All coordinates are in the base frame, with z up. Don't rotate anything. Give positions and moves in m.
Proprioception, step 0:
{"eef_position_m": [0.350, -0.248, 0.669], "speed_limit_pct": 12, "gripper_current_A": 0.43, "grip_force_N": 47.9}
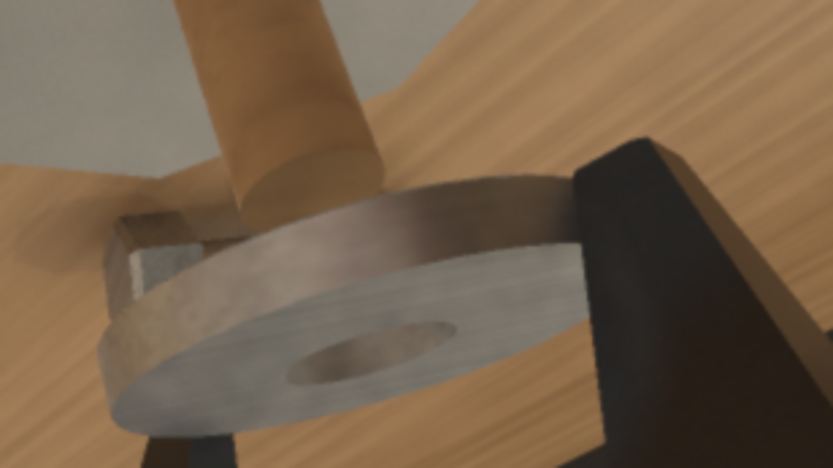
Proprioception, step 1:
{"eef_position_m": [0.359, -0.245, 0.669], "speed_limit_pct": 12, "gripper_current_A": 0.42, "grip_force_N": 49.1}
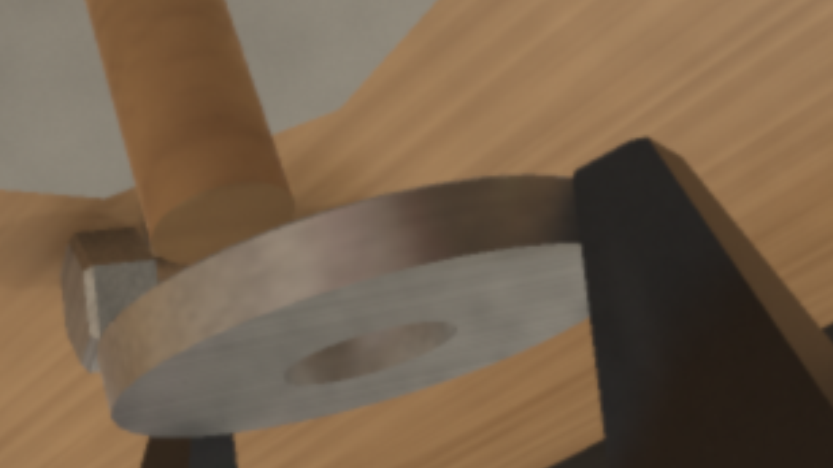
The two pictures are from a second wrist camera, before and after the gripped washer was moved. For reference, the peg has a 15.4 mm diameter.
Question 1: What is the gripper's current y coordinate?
-0.245 m
